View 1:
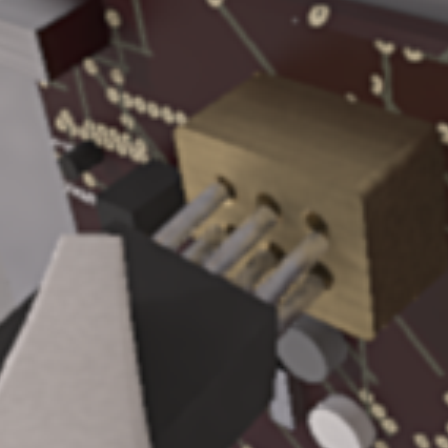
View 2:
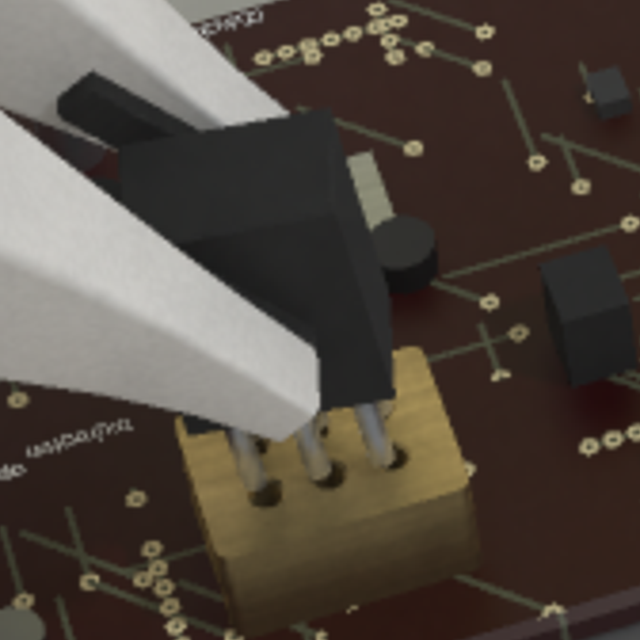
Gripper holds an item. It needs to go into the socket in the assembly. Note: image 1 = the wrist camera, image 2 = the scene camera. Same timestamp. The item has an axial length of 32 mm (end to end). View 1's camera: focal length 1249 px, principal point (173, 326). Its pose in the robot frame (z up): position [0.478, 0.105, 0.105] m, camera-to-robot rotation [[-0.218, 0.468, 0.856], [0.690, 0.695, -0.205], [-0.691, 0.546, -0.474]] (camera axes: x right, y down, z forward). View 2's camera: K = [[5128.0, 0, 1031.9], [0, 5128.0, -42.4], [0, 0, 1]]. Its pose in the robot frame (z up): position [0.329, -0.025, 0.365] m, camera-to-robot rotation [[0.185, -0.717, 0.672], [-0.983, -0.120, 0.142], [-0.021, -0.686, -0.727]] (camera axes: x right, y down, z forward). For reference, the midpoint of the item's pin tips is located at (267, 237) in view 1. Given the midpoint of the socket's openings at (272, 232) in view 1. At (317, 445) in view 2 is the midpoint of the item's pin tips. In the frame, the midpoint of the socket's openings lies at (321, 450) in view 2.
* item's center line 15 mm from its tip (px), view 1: (157, 347)
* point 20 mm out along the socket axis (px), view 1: (104, 362)
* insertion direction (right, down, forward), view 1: [0.69, -0.55, 0.47]
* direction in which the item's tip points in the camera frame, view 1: [0.62, -0.62, 0.49]
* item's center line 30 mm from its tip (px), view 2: (230, 191)
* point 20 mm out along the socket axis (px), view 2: (289, 289)
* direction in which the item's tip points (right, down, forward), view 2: [0.12, 0.70, 0.70]
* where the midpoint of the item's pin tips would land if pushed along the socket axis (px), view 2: (319, 451)
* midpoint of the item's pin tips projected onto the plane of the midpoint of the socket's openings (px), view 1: (273, 232)

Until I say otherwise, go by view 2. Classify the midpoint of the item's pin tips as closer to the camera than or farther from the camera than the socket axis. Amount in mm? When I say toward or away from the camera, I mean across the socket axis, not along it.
closer, 0.1 mm

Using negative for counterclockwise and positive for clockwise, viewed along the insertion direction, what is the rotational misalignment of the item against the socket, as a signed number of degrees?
+12.3°

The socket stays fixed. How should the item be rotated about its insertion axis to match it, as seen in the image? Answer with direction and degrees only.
counterclockwise 12.3 degrees

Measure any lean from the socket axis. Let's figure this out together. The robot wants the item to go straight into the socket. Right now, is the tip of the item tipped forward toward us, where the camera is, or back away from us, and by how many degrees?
Forward toward us, 2.9 degrees.

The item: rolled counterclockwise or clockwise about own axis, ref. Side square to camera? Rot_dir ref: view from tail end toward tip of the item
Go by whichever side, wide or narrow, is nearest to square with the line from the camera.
clockwise

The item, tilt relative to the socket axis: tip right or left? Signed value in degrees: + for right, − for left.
5.2

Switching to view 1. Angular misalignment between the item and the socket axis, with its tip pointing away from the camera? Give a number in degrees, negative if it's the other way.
1.0

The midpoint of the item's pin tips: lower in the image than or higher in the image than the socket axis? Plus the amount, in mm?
lower, 0.1 mm
